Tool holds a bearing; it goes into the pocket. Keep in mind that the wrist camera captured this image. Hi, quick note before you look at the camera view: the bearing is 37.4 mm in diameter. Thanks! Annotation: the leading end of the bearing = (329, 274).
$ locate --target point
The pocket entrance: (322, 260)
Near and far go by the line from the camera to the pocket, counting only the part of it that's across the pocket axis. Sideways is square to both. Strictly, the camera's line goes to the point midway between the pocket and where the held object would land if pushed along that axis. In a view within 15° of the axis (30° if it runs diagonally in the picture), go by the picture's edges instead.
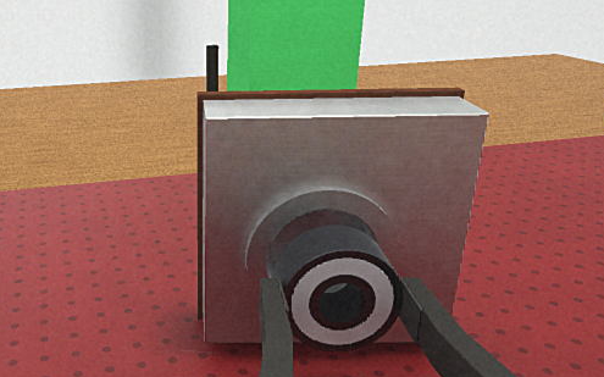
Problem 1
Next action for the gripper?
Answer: It's lined up and straight, so slide it straight in.

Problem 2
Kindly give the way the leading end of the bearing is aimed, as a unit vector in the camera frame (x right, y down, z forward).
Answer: [0.02, -0.36, 0.93]

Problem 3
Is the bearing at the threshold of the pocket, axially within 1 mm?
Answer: no

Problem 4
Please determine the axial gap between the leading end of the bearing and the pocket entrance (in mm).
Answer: 10.1 mm

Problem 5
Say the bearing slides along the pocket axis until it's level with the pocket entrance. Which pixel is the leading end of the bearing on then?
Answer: (322, 260)

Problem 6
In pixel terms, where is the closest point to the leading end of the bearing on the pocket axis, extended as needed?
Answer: (329, 274)
